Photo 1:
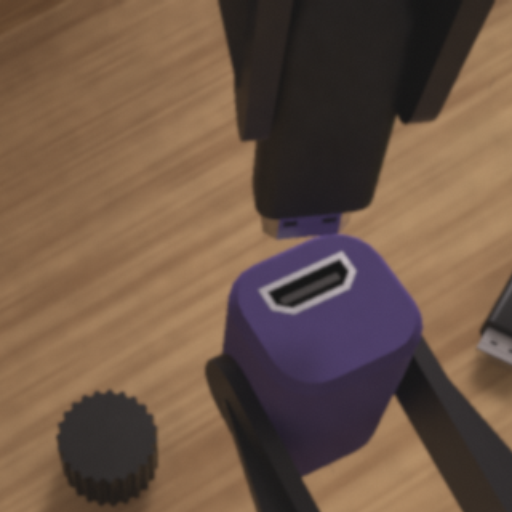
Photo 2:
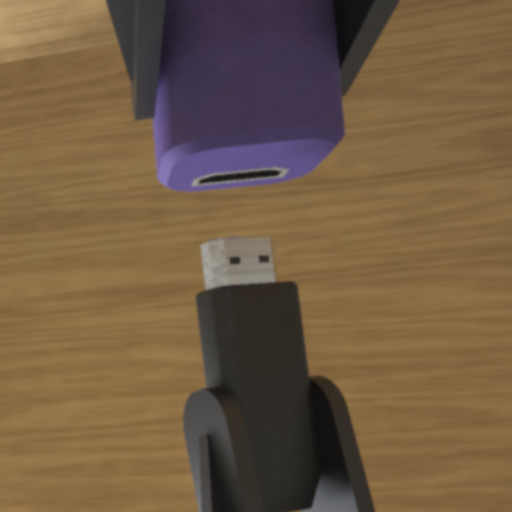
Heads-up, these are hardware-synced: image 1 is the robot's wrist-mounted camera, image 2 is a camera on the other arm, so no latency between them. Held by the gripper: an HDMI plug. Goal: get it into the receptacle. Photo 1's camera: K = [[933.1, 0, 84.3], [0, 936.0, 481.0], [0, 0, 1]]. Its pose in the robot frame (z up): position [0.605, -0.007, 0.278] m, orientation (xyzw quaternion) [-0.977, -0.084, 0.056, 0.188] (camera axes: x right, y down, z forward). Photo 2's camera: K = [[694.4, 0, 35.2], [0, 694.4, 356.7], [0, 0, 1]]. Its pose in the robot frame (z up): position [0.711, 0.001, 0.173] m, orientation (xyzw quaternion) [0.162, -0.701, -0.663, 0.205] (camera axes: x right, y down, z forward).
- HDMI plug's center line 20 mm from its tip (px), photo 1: (320, 142)
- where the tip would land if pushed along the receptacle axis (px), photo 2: (235, 183)
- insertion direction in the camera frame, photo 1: [0.08, 0.38, 0.92]
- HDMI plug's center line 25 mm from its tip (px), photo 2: (256, 373)
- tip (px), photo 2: (239, 239)
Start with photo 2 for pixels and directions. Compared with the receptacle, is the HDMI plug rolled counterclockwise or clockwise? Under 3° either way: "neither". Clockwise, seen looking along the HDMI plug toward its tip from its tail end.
clockwise
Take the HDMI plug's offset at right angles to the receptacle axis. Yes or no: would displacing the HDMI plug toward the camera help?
Yes
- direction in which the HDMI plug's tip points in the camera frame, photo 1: [0.11, 0.35, 0.93]
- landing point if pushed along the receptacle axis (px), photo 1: (296, 264)
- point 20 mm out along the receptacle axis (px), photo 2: (249, 286)
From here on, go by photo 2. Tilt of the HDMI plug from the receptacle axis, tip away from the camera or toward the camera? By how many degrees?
0°
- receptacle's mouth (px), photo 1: (311, 285)
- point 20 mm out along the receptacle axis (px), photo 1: (330, 211)
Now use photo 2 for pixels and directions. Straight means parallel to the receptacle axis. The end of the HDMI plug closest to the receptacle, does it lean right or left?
It leans left.
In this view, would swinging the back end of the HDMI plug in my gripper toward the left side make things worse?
No
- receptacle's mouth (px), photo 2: (240, 176)
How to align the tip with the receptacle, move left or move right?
right
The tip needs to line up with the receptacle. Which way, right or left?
right
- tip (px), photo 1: (305, 226)
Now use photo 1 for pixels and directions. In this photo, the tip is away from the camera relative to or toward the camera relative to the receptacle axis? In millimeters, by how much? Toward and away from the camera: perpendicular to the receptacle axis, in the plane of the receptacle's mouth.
3.7 mm away
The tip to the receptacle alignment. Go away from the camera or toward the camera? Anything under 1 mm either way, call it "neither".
toward
